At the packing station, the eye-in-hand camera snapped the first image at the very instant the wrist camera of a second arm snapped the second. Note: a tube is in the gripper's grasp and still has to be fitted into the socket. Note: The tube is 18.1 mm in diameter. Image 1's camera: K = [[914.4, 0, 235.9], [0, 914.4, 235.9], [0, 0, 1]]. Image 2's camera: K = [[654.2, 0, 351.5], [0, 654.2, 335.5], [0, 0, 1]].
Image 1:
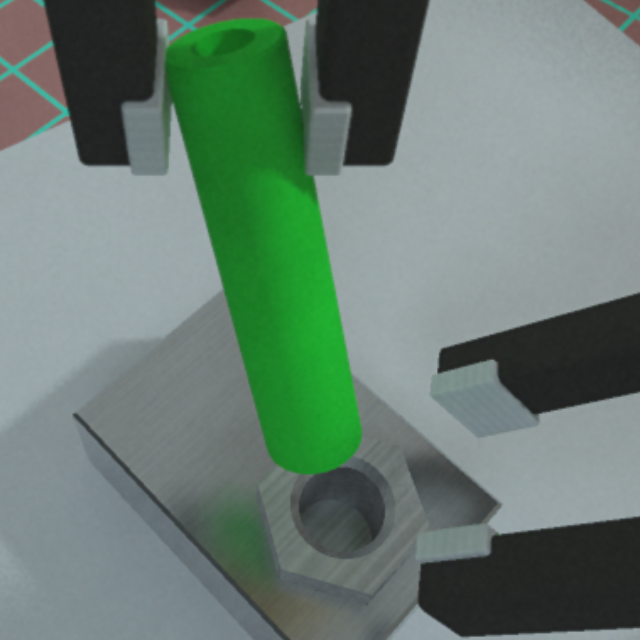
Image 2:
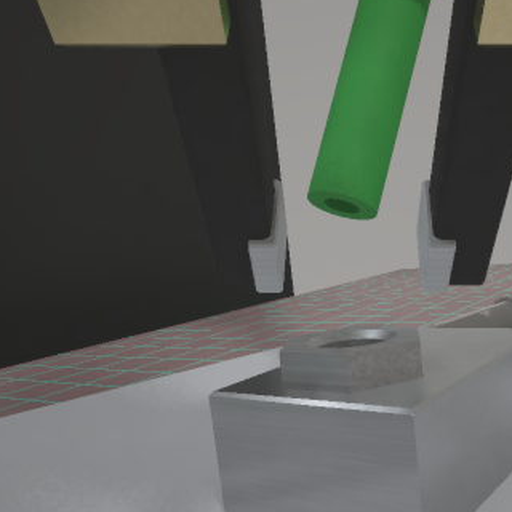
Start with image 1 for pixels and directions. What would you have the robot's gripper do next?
Tilt the tube's back end 17.8° right and 18.9° to the near side, pivoting on its lower end. Shift the tube 9 mm right. Then push it straight in.
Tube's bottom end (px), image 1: (313,436)
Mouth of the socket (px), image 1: (342,505)
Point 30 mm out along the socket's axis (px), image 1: (358,454)
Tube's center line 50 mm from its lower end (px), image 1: (262,213)
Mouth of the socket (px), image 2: (351,338)
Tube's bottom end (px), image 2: (341,206)
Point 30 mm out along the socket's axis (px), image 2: (339,214)
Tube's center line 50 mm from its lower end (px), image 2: (388,24)
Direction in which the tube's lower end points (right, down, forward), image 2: [-0.24, 0.96, -0.12]
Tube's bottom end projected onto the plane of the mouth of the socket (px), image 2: (354,332)
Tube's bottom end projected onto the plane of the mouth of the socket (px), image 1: (303,493)
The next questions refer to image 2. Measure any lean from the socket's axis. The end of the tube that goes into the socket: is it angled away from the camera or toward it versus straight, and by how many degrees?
Toward the camera, 17.2°
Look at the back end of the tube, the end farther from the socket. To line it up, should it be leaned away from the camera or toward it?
Toward it
